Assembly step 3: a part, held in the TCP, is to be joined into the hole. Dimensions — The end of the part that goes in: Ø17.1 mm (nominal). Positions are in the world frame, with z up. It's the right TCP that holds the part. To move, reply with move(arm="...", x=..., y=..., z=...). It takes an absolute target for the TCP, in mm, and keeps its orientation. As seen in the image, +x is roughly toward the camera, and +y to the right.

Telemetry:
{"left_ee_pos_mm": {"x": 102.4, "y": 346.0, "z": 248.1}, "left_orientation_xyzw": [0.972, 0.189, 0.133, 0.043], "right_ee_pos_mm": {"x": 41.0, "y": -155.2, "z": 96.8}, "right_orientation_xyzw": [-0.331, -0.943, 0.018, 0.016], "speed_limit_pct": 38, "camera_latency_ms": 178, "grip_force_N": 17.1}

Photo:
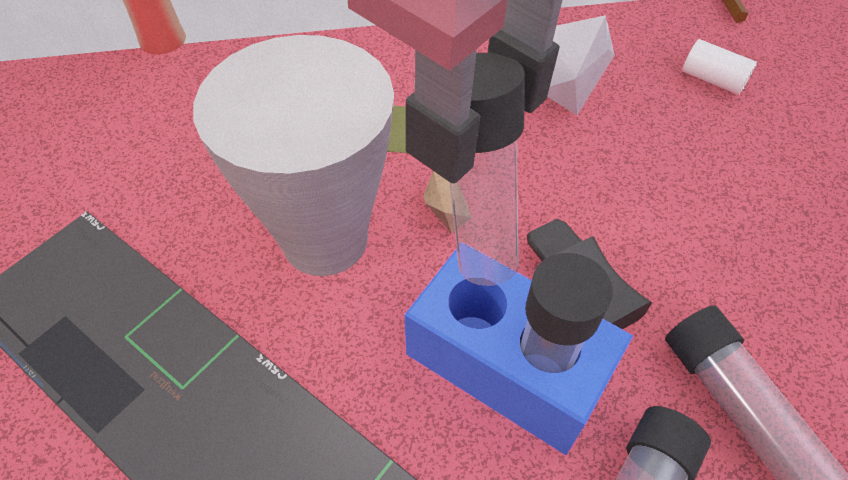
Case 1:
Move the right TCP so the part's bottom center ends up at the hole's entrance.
move(arm="right", x=41.2, y=-156.8, z=75.8)

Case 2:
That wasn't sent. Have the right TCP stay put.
move(arm="right", x=41.0, y=-155.2, z=96.8)
